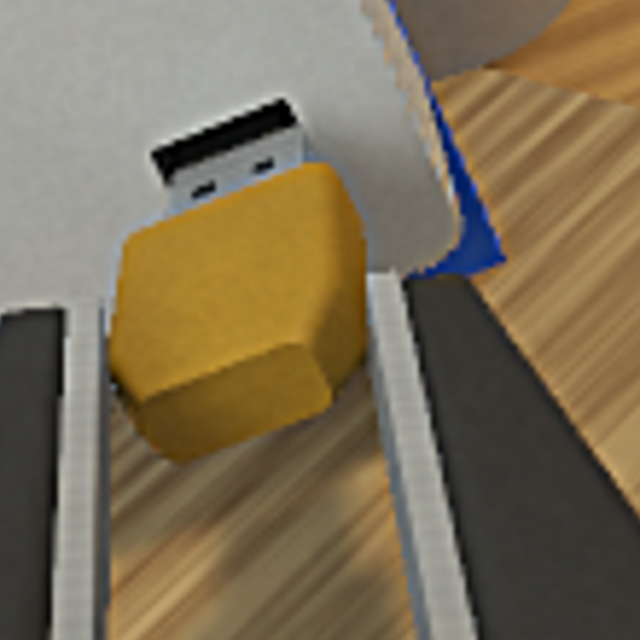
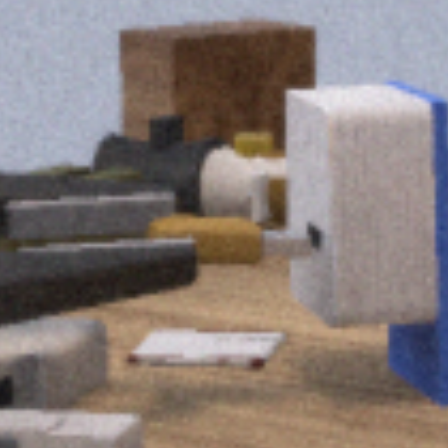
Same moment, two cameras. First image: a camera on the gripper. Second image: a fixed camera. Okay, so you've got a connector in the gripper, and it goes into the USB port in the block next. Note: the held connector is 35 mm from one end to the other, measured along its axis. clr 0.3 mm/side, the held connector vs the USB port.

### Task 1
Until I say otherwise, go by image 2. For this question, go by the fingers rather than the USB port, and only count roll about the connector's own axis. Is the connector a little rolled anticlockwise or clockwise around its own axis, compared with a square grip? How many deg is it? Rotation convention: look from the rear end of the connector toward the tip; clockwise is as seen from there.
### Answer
anticlockwise, 20°
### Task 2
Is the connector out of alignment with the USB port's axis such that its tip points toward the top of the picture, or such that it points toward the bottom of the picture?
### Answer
down
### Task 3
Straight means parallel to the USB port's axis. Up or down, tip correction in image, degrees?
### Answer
Up 6°
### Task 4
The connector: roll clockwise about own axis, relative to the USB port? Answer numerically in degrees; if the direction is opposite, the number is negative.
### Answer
-1
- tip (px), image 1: (246,170)
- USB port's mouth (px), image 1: (228,148)
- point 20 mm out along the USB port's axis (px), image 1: (240,282)
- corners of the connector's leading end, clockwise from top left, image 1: (170,173), (300,121), (322,166), (192,217)
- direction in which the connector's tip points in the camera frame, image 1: [0.03, -0.32, 0.95]
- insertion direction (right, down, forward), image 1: [-0.05, -0.39, 0.92]
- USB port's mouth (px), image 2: (314,237)
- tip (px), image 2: (307,244)
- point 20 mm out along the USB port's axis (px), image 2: (228,242)
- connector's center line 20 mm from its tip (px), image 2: (220,240)
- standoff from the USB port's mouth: 2.1 mm
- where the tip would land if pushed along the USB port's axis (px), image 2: (316,244)
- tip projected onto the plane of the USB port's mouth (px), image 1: (244,157)
